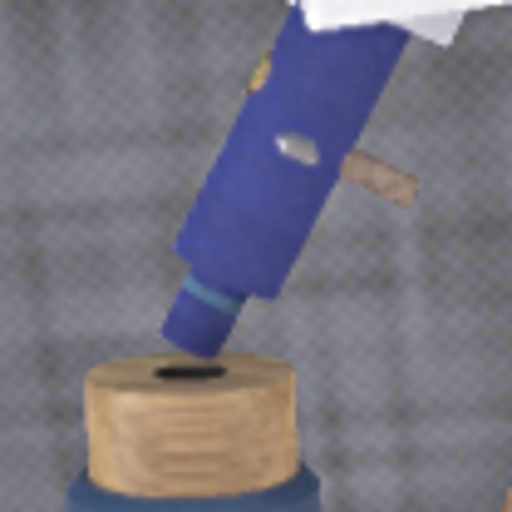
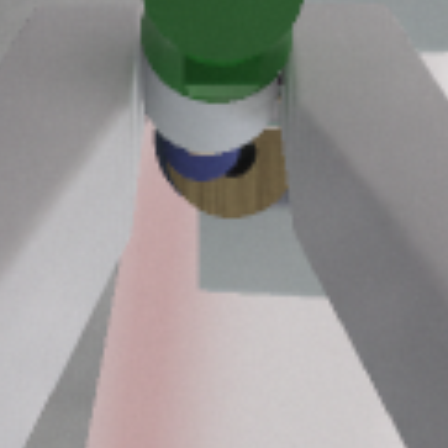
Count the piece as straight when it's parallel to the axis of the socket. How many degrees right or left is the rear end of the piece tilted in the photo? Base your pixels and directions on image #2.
2° right.

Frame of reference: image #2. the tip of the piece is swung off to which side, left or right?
left

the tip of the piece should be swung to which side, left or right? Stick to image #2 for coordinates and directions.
right

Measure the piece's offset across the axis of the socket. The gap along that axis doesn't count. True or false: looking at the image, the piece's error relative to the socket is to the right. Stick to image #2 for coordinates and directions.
False

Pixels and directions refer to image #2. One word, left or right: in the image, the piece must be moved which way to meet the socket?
right

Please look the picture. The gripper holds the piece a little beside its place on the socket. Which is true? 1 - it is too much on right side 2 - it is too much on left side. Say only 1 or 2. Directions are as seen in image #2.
2

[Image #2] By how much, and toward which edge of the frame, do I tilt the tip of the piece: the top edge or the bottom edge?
28° toward the top edge
